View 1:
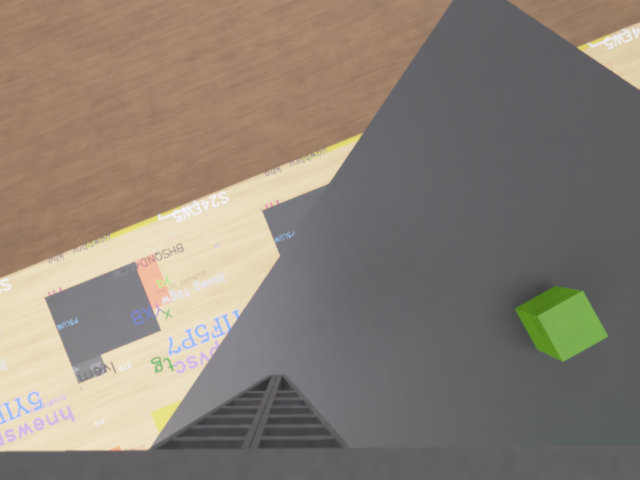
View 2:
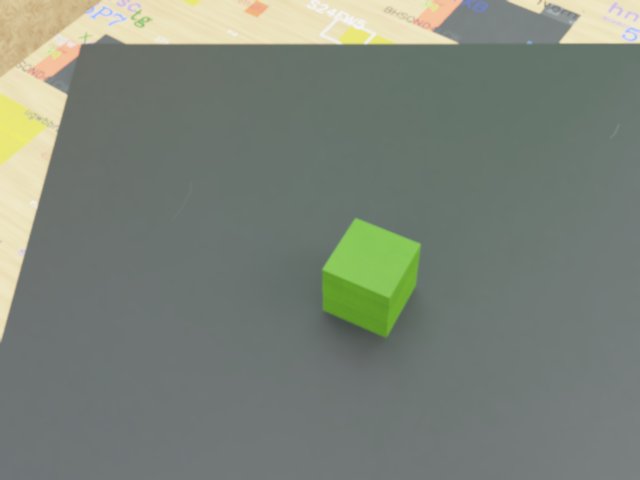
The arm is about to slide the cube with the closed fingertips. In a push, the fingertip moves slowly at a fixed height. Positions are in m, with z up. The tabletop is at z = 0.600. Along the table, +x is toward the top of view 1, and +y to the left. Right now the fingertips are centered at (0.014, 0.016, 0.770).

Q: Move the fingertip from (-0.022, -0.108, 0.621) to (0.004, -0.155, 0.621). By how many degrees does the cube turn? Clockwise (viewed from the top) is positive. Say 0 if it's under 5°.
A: 0

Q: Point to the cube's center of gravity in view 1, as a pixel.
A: (558, 321)
